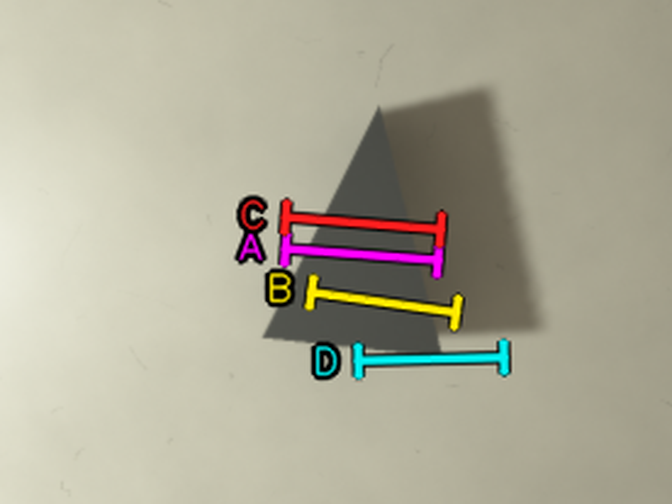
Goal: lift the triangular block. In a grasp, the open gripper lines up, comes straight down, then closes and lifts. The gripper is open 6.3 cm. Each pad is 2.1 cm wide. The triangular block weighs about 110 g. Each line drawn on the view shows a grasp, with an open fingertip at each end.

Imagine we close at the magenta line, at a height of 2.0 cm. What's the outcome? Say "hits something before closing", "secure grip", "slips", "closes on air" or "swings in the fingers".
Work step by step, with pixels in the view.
Open fingertips: [285, 248] and [438, 260]
Way in: clear.
The fingers overlap it by 1.6 cm from their tips.
Width at the pads: 5.3 cm
Once gripped, the pads press on it about 20° from head-on.
Weight: about 110 g
Center of mass: [362, 263], 0.4 cm horizontally from the middle of where it's gripped
The pads can hold that.
Answer: secure grip
